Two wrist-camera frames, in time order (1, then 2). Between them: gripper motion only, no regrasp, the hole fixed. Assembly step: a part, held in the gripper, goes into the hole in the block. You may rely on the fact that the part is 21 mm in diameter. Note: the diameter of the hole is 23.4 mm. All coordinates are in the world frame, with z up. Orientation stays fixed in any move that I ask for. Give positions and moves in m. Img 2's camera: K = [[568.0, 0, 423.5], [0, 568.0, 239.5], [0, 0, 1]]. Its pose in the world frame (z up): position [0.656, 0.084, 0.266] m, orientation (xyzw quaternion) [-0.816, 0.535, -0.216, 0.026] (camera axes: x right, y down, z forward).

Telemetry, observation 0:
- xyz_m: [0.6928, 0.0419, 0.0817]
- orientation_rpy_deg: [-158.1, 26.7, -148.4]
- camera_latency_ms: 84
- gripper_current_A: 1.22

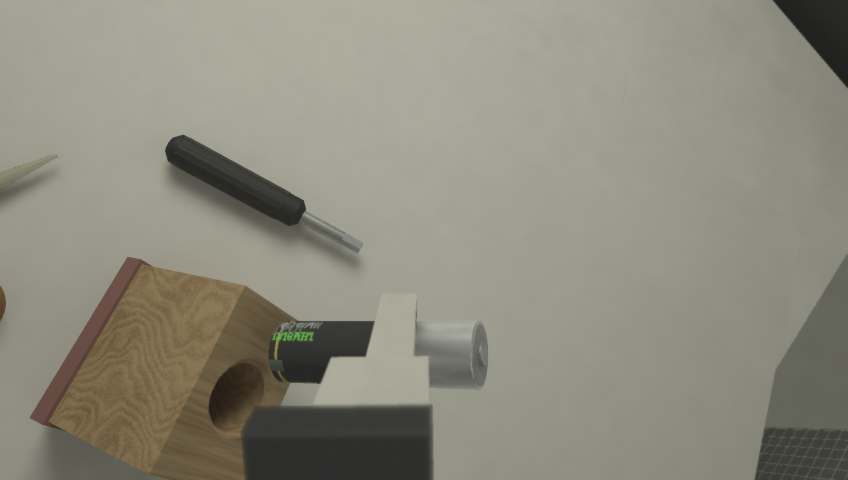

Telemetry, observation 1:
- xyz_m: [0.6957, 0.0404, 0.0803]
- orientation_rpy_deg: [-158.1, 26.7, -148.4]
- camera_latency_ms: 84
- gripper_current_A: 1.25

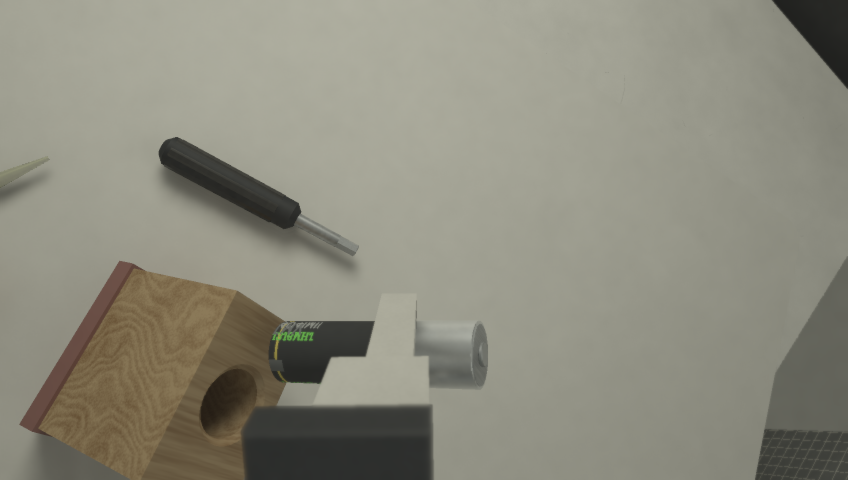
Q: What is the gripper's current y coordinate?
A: 0.0404
